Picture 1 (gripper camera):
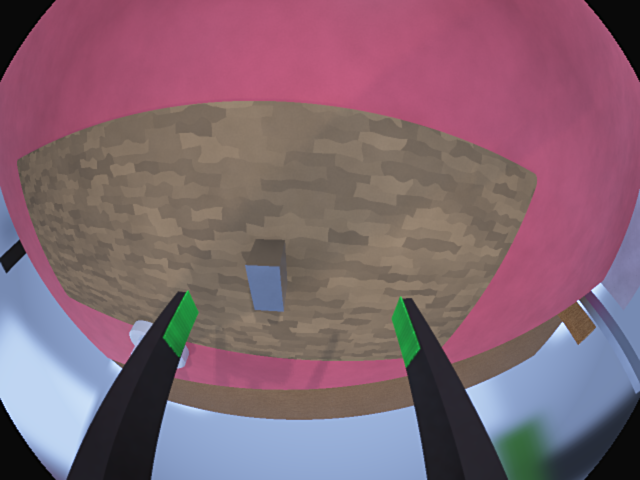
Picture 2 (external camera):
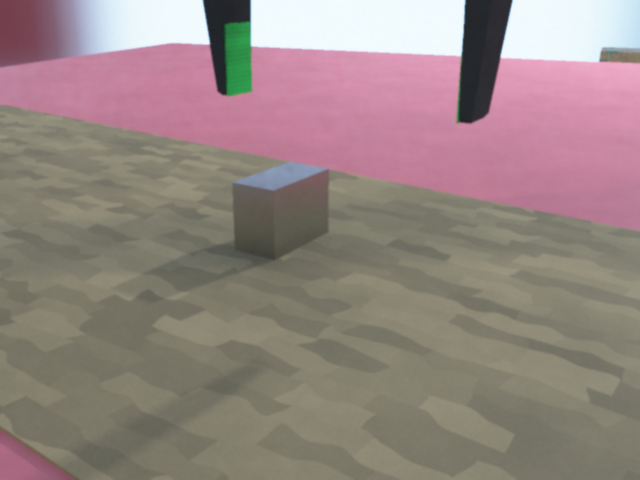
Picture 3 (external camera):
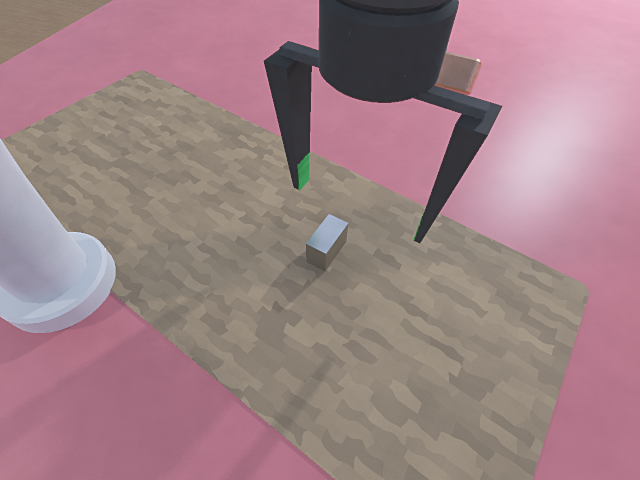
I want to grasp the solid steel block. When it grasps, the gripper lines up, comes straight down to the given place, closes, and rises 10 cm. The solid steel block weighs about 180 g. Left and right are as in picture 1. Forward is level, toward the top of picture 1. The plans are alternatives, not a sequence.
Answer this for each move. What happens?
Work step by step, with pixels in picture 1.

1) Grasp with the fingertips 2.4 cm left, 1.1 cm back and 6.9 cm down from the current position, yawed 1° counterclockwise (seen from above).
Open fingertips: (207, 247) and (336, 248)
Their height above the table: -1.2 cm
Way in: a finger hits the table at (337, 267).
Answer: A finger hits the table on the way in.

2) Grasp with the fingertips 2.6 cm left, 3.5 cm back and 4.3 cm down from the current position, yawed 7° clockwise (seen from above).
Open fingertips: (200, 284) and (333, 302)
Their height above the table: 1.4 cm
Way in: clear.
The fingers overlap it by 1.5 cm from their tips.
Width at the pads: 2.0 cm
Once gripped, the pads press on it head-on.
Weight: about 180 g
Center of mass: (269, 275), 1.8 cm horizontally from the middle of where it's gripped
The pads can hold that.
Answer: It's held firmly, and lifts cleanly.
